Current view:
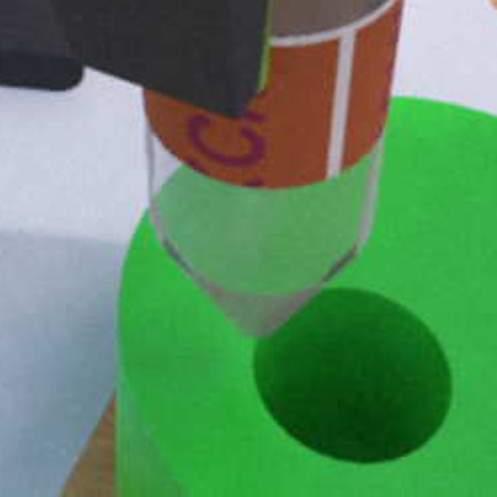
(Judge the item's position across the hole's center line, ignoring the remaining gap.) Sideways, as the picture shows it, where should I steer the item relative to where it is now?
Further right

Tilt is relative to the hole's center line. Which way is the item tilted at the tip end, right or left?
Right

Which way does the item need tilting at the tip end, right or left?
Left

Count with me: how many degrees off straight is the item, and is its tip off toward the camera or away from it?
2 degrees, away from the camera.

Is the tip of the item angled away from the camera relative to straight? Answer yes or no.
yes
